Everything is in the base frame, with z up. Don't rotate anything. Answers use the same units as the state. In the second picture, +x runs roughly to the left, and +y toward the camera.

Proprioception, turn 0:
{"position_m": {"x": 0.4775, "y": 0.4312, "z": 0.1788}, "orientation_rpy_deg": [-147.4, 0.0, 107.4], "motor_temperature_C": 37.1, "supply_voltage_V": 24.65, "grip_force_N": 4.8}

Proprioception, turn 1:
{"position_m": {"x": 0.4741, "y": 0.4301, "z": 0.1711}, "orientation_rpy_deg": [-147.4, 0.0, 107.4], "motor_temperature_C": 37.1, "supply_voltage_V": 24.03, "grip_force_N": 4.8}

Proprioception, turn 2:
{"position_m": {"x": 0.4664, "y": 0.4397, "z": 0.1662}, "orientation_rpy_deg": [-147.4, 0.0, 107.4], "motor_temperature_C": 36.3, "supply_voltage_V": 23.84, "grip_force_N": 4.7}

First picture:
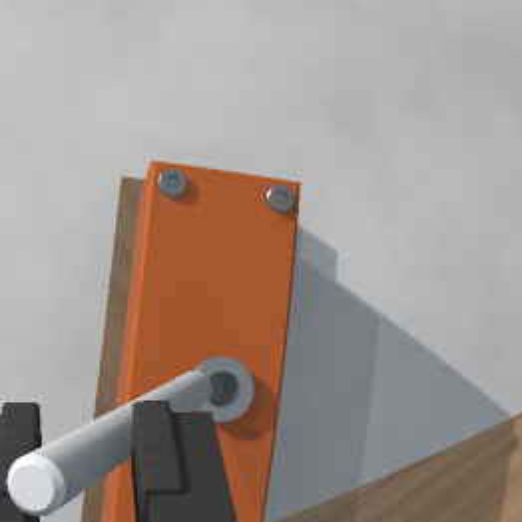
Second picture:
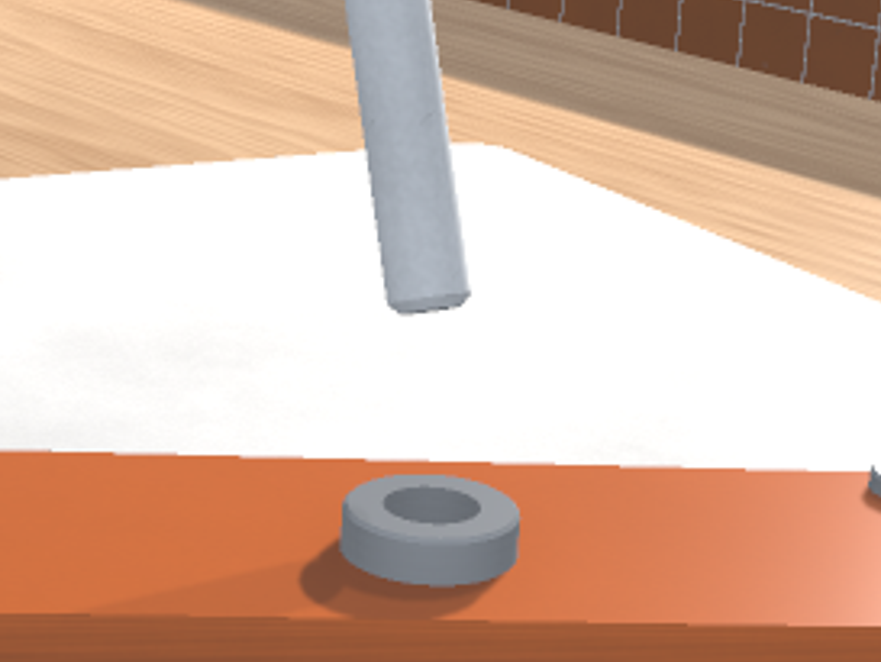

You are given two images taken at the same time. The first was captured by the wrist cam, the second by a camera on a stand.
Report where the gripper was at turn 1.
{"x": 0.4741, "y": 0.4301, "z": 0.1711}
